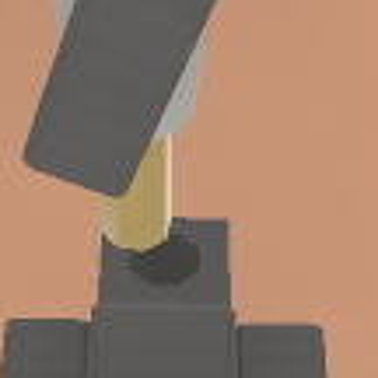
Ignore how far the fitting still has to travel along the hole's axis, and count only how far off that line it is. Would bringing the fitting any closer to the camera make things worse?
Yes
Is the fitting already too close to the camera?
Yes
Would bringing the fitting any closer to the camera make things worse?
Yes
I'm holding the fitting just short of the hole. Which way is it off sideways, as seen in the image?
Left.
